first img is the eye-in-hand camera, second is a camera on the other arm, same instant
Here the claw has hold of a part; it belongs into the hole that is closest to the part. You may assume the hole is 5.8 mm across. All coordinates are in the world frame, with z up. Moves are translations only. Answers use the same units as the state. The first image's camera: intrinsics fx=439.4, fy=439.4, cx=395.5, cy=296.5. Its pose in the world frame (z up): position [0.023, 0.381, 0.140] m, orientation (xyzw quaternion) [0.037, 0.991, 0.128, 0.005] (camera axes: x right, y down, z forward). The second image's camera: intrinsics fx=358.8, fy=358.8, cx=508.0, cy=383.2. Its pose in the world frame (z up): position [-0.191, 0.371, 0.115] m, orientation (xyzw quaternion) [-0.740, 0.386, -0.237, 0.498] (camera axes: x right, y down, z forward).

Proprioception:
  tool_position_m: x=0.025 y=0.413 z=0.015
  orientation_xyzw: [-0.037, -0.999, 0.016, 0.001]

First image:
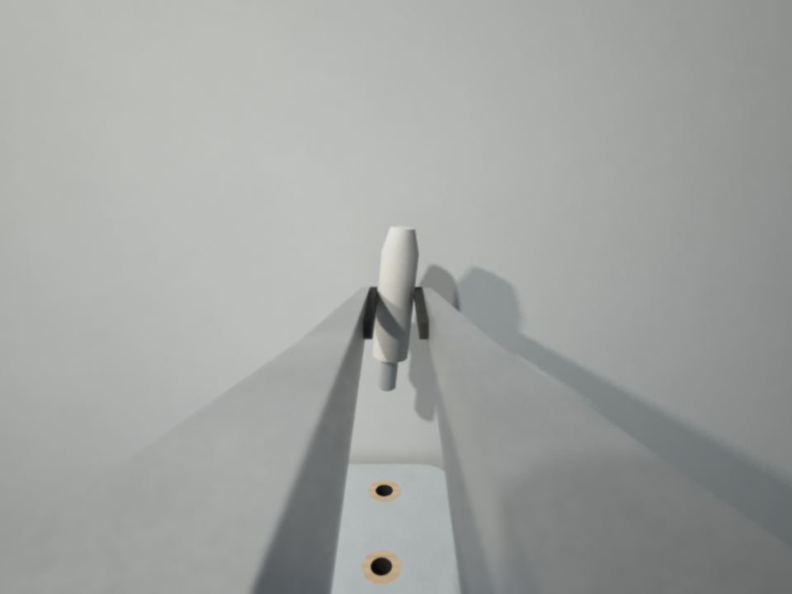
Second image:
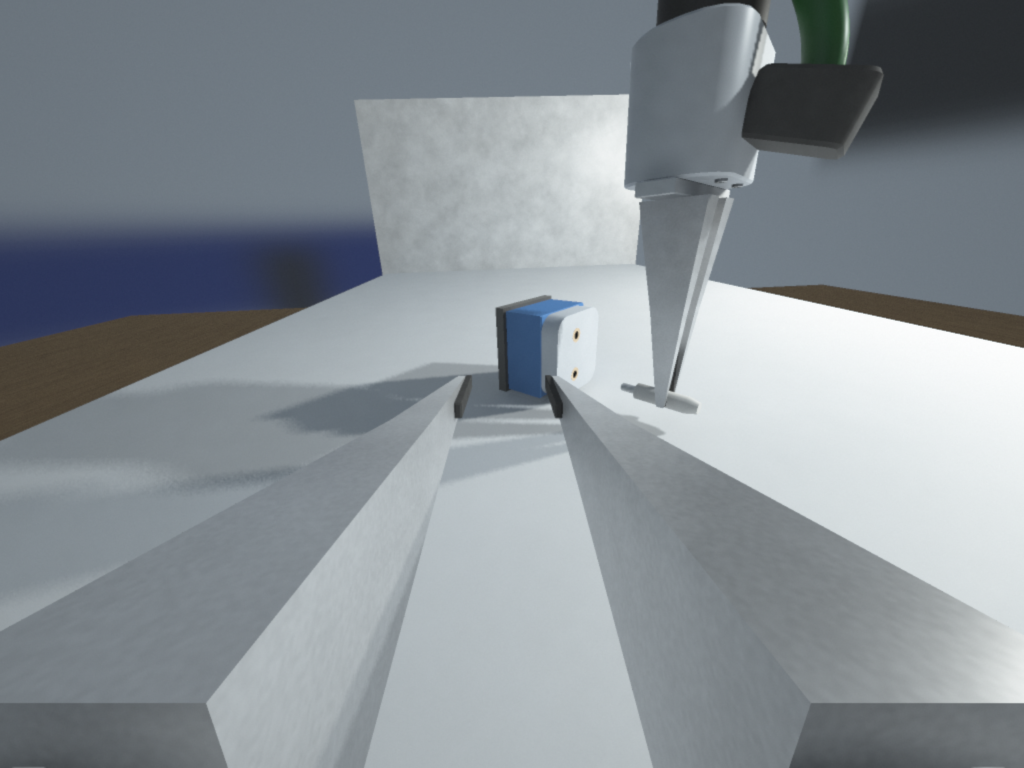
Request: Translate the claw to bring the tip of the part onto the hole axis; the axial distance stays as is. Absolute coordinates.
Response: x=0.026 y=0.413 z=0.015
